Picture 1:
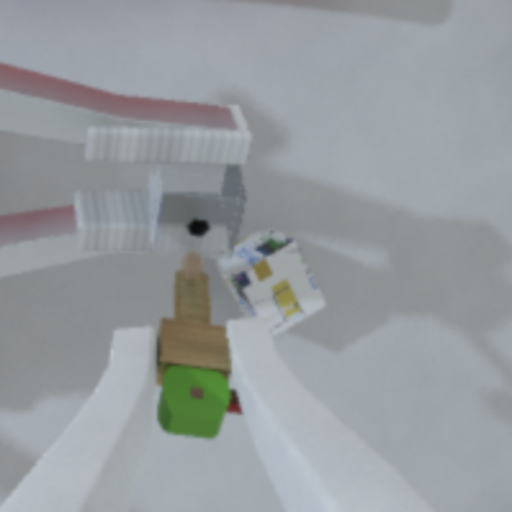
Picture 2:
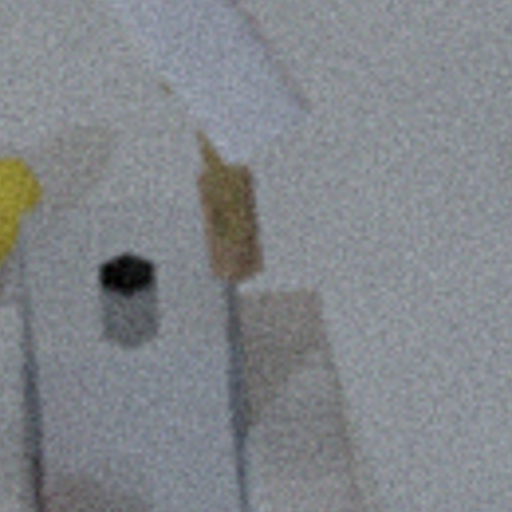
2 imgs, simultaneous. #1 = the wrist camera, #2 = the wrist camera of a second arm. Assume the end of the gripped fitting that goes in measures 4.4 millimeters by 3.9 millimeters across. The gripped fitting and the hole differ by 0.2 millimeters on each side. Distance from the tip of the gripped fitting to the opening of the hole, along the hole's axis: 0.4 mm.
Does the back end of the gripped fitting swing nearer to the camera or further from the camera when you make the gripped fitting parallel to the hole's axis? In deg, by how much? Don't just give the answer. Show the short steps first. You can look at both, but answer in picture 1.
Tip at (191, 259)
30 mm back along its center line: (192, 361)
If it were straight, that would be at (202, 373)
The difference has a component of 11.7 px nearer to the camera
At about 3.76 px/mm, that's 11.7 / 3.76 = 3.1 mm
Its back end leans asin(3.1 / 30) = 6° that way, so its tip points further from the camera
Answer: further, 6°

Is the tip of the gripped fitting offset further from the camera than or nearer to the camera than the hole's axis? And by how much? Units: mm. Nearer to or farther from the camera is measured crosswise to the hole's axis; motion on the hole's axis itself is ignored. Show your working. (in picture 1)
Picture 1: tip at (191, 259), hole at (198, 228)
Picture 2: tip at (236, 263), hole at (127, 274)
Let g be the gap along the axis, d the offset away from picture 1's camera, and s the offset to the right in picture 1
s ≈ -1.9 mm
In picture 1 it looks 6.2 mm out along the axis: 0.64 g + 0.77 d + 0.01 s = 6.2
In picture 2 it looks 8.0 mm across the axis (right is positive): 0.97 d - 0.24 s = 8.0
Solving: g = 0.4 mm, d = 7.8 mm
Answer: further, 7.8 mm

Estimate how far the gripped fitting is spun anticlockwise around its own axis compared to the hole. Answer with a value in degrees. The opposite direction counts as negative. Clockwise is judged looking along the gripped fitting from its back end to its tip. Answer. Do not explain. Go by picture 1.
-1

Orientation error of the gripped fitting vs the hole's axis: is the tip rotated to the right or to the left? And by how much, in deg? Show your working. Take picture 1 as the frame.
Tip at (191, 259)
30 mm back along its center line: (192, 361)
If it were straight, that would be at (202, 373)
The difference has a component of 8.3 px to the left
At about 5.74 px/mm, that's 8.3 / 5.74 = 1.4 mm
Its back end leans asin(1.4 / 30) = 3° that way, so its tip points to the right
Answer: right, 3°

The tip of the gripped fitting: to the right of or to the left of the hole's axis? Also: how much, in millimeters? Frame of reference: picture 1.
left, 1.9 mm

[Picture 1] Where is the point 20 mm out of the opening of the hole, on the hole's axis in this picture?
(206, 299)

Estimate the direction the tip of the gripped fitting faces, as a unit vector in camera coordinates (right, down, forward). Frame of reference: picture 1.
[0.07, -0.68, 0.73]

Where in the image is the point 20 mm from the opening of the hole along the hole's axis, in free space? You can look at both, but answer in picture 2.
(112, 53)

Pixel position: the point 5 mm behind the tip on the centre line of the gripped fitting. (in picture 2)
(230, 215)

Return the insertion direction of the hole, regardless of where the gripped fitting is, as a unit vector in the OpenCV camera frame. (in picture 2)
[0.02, 0.77, 0.64]

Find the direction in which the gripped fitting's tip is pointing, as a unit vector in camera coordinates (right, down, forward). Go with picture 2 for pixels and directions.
[0.10, 0.71, 0.70]

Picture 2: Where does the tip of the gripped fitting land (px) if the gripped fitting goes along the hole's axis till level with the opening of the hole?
(237, 266)

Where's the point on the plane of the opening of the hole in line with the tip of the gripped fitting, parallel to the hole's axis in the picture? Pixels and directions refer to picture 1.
(191, 258)

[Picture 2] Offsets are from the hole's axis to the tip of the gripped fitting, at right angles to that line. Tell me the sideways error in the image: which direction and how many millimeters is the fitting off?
Right, 8.0 mm

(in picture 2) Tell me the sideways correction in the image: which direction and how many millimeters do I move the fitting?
Left, 8.0 mm
